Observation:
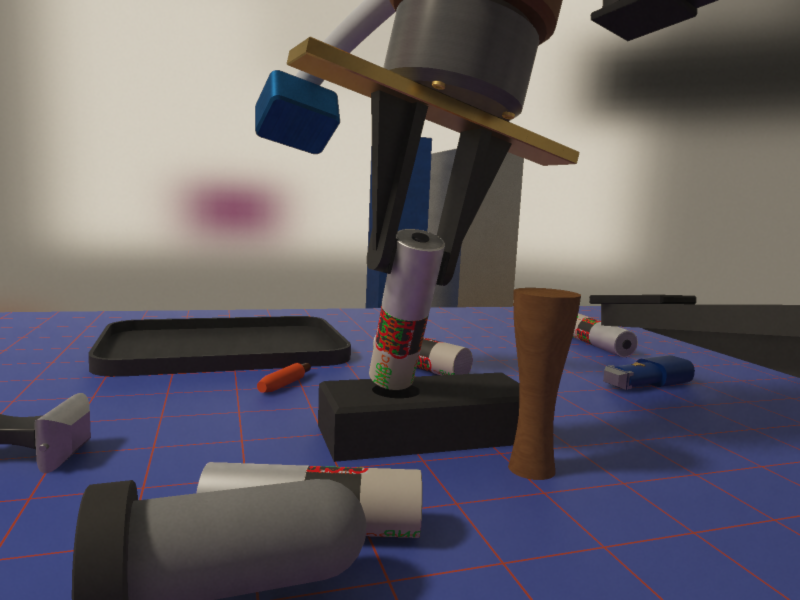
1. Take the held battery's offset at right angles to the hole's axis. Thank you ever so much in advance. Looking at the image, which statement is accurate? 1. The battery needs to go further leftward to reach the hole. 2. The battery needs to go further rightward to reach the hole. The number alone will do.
2
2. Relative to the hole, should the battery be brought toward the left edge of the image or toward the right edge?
It should be brought toward the right edge.
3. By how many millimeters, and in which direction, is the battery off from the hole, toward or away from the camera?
5.0 mm away from the camera
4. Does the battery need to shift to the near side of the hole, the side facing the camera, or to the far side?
near
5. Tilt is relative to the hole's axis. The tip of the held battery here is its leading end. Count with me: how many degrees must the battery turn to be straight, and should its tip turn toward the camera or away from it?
20 degrees, toward the camera.
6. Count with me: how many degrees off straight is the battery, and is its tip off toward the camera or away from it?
20 degrees, away from the camera.
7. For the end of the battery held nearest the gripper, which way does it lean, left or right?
right
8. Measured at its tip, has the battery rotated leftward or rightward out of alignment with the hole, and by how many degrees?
Leftward, 8°
